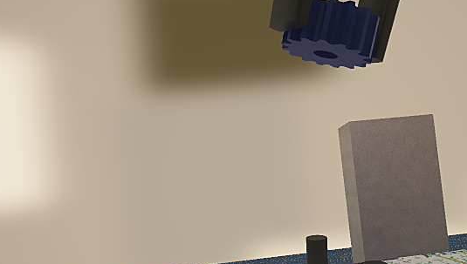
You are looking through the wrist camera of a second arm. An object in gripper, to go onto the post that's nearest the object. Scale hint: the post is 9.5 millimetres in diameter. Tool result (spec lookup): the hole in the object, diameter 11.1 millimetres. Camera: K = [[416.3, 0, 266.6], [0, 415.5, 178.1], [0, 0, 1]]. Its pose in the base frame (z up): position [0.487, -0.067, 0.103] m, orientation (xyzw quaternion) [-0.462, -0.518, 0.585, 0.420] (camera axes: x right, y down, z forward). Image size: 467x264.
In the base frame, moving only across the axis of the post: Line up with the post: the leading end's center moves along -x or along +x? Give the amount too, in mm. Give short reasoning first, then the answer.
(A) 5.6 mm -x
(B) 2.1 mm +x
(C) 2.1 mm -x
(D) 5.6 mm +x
Move right ≈ -7.4 mm, along [-0.09, 0.99, -0.07]
Move to the far side ≈ -5.0 mm, along [-0.99, -0.08, 0.13]
x: -7.4 × -0.09 + -5.0 × -0.99 = 5.6 mm
So: D
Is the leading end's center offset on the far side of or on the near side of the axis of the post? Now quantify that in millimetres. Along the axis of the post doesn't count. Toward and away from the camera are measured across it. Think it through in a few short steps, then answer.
Leading end at (325, 54), post at (316, 237)
Gap along the axis ≈ 81.3 mm
Pushed straight on, it lands at (332, 234)
Its miss has a component of 2.7 px to the far side
Scale that way ≈ 0.54 px/mm
Offset = 2.7 / 0.54 = 5.0 mm
So: far side, 5.0 mm
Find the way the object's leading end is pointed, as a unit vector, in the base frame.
[-0.01, -0.33, -0.94]
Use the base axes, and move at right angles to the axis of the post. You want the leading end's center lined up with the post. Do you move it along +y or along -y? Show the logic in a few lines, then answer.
Move right ≈ -7.4 mm, along [-0.09, 0.99, -0.07]
Move to the far side ≈ -5.0 mm, along [-0.99, -0.08, 0.13]
y: -7.4 × 0.99 + -5.0 × -0.08 = -6.9 mm
So: -y
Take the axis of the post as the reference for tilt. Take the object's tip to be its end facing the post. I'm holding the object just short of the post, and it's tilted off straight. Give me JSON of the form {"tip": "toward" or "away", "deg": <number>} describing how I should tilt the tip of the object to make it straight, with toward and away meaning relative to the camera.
{"tip": "away", "deg": 5}
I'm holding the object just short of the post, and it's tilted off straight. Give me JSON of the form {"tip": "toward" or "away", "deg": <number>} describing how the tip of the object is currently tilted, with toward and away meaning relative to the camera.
{"tip": "toward", "deg": 5}
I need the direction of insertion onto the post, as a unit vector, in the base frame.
[-0.13, -0.08, -0.99]
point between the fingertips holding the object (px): (328, 45)
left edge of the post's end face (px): (305, 237)
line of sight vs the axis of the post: 76°
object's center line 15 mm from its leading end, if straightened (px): (324, 19)
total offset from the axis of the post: 8.9 mm
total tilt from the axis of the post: 16°
